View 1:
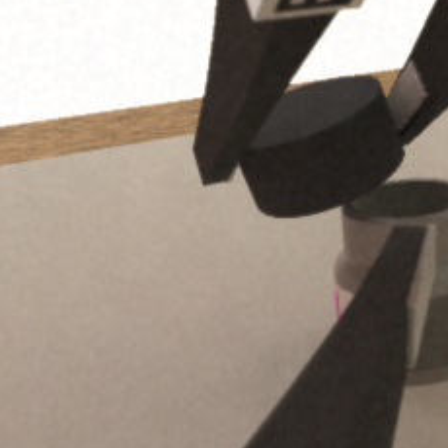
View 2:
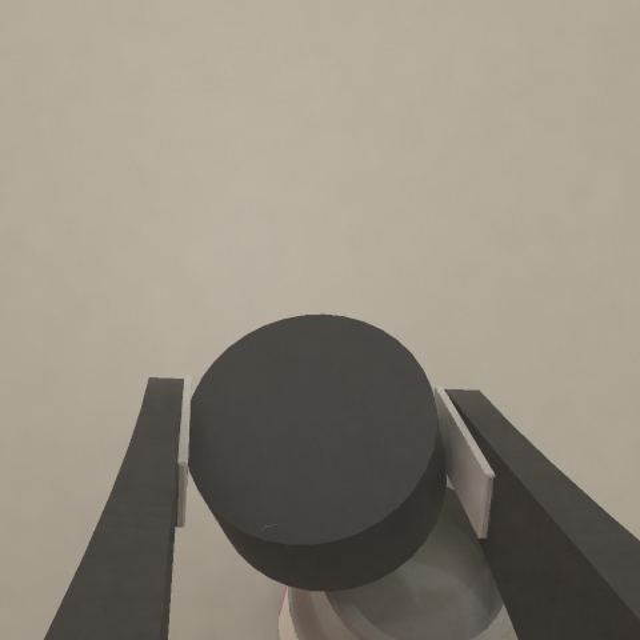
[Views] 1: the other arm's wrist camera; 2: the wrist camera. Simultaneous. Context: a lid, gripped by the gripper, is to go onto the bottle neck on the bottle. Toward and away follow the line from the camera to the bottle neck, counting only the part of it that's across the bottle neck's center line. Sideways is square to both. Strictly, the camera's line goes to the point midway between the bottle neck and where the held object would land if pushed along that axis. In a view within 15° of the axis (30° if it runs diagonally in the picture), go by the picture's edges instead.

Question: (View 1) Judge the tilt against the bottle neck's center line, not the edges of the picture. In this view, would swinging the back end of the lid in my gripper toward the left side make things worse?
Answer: Yes
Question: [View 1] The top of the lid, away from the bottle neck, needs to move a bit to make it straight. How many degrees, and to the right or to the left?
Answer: 15° to the right
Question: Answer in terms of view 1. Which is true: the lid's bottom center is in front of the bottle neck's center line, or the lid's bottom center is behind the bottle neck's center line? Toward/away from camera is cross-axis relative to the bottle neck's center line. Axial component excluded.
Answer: Behind
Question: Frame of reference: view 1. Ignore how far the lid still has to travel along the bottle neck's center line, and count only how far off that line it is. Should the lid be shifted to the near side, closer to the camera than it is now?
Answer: Yes
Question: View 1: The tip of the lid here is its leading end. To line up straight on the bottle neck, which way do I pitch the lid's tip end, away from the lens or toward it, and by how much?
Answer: Toward the lens, 7°
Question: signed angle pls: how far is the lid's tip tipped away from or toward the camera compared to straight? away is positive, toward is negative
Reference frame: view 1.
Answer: +7°
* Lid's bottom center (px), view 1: [331, 176]
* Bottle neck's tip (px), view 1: [409, 198]
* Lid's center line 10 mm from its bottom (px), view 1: [317, 141]
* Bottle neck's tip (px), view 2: [422, 558]
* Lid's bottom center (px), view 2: [327, 475]
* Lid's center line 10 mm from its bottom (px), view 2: [317, 448]
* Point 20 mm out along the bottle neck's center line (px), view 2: [448, 507]
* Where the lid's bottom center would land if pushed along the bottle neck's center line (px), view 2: [322, 491]
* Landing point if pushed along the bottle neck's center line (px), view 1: [333, 200]
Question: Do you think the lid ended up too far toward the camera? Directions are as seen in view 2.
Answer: No
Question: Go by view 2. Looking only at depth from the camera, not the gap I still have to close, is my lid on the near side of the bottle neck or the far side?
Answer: It's on the far side.
